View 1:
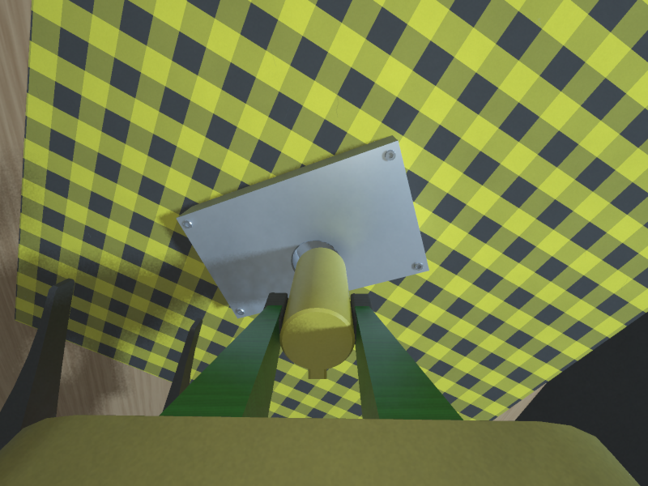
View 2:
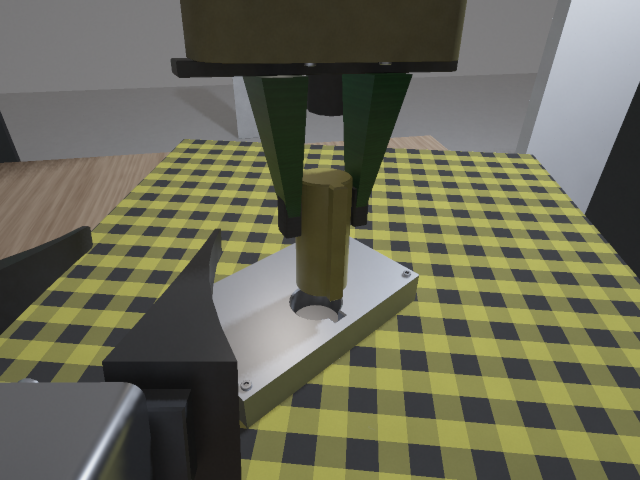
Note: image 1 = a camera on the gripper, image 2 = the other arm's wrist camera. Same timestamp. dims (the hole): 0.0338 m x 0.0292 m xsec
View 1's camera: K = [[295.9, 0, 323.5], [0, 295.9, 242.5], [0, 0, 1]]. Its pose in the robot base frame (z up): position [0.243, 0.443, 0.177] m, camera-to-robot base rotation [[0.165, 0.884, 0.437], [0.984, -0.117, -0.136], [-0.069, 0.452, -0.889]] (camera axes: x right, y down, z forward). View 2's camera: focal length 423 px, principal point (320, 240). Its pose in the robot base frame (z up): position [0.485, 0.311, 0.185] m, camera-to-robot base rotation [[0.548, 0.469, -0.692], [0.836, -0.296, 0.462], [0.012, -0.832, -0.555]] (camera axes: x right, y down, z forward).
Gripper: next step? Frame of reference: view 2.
Tilt the grasped peg's tail end 7 deg toward the viewer, pivoting on its tip. Twist it 20 deg anticlockwise, as seen from its tail end. Shift the grasped peg 3 mm to the left and 3 mm toward the viewer. Then push it straight in.
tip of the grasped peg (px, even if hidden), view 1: (320, 270)
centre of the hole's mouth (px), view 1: (315, 262)
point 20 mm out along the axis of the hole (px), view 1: (312, 280)
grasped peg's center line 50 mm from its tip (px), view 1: (318, 321)
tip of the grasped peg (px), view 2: (321, 283)
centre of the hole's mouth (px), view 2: (316, 301)
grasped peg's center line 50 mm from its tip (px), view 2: (323, 200)
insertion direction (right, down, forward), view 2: [-0.01, 0.83, 0.55]
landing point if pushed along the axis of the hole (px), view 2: (321, 297)
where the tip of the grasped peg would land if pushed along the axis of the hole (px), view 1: (322, 260)
